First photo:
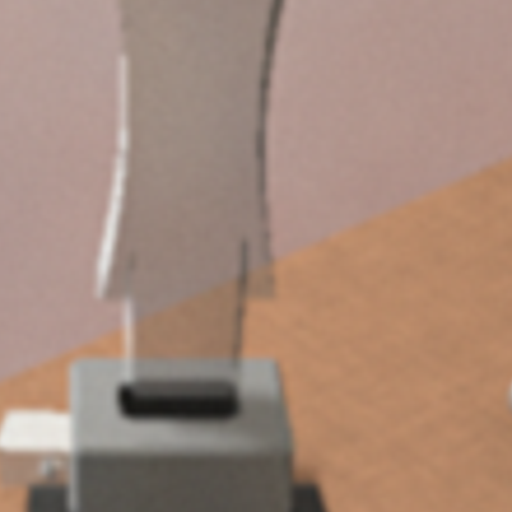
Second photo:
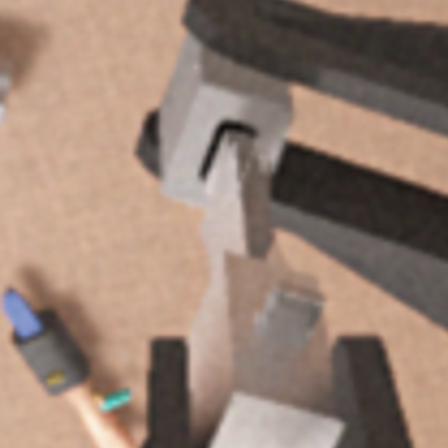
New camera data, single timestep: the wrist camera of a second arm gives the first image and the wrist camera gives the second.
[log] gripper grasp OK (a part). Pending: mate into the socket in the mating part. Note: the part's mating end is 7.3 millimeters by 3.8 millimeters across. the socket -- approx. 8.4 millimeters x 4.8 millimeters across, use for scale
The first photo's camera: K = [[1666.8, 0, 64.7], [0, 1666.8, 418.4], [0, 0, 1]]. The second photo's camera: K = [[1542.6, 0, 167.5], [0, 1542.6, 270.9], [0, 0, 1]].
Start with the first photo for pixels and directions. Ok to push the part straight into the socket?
Yes. It's lined up and straight, so slide it straight in.
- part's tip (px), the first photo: (182, 380)
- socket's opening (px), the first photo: (178, 400)
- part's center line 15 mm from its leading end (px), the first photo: (191, 178)
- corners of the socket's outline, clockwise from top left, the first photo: (116, 380), (237, 379), (243, 420), (118, 421)
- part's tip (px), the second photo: (231, 161)
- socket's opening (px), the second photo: (227, 154)
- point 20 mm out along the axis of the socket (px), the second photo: (236, 239)
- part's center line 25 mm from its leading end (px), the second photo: (244, 273)
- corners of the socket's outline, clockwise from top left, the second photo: (219, 115), (261, 127), (235, 192), (195, 180)
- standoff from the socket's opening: 2 mm
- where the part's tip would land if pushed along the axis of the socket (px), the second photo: (231, 154)
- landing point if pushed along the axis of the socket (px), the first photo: (181, 402)
